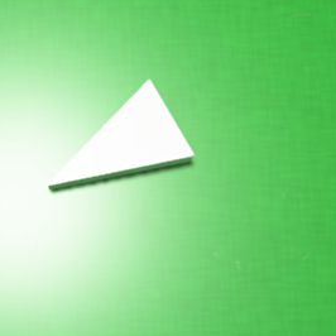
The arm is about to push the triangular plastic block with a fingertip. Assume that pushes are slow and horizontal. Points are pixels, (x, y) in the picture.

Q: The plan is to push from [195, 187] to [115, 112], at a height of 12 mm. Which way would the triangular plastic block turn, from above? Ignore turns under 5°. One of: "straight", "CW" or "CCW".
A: CCW
